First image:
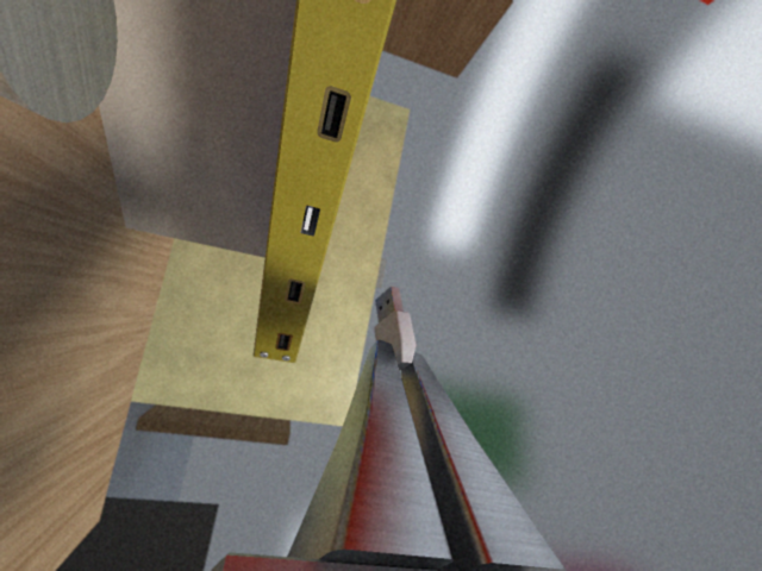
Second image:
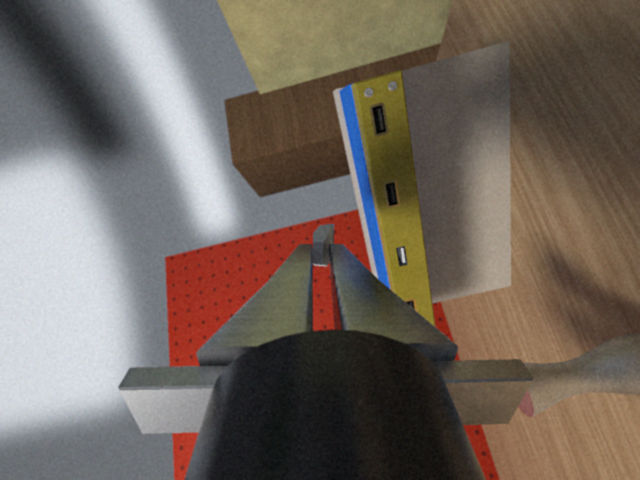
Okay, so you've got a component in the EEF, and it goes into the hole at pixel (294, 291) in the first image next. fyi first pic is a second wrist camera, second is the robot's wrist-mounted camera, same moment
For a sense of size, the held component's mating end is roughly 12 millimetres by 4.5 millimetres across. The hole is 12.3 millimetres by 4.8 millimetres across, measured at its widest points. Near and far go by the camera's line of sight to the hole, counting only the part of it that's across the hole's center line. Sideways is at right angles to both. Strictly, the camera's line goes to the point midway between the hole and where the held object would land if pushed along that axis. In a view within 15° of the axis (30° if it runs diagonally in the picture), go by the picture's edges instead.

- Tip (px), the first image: (386, 293)
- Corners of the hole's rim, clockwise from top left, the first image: (291, 280), (302, 283), (298, 302), (287, 300)
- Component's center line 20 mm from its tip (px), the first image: (394, 338)
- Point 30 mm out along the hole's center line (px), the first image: (281, 352)
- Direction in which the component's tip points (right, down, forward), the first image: [-0.14, -0.83, 0.53]
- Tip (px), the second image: (329, 234)
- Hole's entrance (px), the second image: (391, 194)
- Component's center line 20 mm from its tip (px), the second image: (322, 245)
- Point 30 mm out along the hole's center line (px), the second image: (408, 212)
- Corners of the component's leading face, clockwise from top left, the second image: (326, 223), (334, 224), (333, 245), (325, 244)
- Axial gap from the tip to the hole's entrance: 0.3 cm
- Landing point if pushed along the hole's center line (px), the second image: (329, 232)
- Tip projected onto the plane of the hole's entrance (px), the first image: (386, 289)

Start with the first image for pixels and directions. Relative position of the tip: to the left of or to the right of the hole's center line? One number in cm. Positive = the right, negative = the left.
+3.8

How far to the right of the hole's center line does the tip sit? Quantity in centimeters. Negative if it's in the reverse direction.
+3.8

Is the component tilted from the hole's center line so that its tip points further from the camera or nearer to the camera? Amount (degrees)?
12 degrees nearer

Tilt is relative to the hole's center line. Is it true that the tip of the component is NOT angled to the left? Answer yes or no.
no

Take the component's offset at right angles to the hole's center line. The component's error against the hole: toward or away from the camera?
Toward

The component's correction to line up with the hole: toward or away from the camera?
Away

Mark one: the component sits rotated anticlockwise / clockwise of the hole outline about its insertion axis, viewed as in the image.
clockwise

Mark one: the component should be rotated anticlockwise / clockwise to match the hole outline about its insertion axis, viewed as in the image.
anticlockwise

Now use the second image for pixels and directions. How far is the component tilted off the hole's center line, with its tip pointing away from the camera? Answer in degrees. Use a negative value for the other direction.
+12

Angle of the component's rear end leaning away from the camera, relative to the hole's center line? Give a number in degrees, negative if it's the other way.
-12
